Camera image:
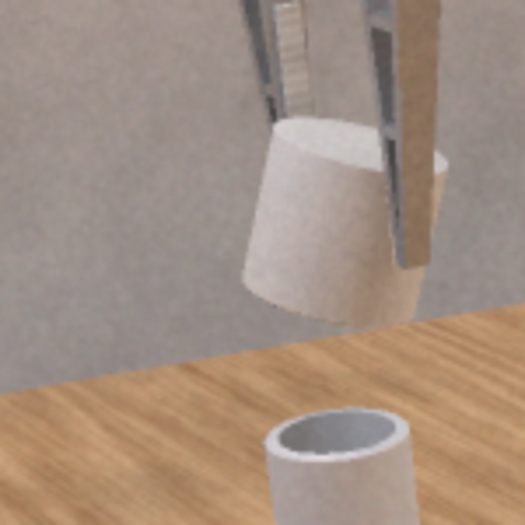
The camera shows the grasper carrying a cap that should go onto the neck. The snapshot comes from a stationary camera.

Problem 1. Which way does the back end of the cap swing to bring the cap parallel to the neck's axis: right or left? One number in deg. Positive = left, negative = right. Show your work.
Leading end at (328, 297)
20 mm back along its center line: (352, 186)
If it were straight, that would be at (315, 184)
The difference has a component of 36.7 px right
At about 5.9 px/mm, that's 36.7 / 5.9 = 6.2 mm
Its back end leans asin(6.2 / 20) = 18° that way, so its leading end points left
=> 18

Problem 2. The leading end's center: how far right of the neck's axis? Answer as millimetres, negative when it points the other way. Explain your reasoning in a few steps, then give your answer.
Leading end at (328, 297), neck at (336, 432)
Gap along the axis ≈ 22.0 mm
Pushed straight on, it lands at (341, 417)
Its miss has a component of 6.7 px right
Scale that way ≈ 5.76 px/mm
Offset = 6.7 / 5.76 = 1.2 mm
=> 1.2

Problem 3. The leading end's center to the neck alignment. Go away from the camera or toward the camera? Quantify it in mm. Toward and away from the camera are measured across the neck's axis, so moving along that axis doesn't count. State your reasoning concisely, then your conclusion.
Leading end at (328, 297), neck at (336, 432)
Gap along the axis ≈ 22.0 mm
Pushed straight on, it lands at (341, 417)
Its miss has a component of 14.2 px away from the camera
Scale that way ≈ 1.95 px/mm
Offset = 14.2 / 1.95 = 7.3 mm
=> Toward, 7.3 mm

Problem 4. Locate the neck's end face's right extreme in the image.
(406, 425)

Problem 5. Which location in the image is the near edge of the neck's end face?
(339, 456)

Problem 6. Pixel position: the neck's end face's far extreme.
(334, 409)

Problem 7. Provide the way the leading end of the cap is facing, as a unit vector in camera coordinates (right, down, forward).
[-0.23, 0.90, 0.37]

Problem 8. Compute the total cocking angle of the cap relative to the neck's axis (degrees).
18 deg
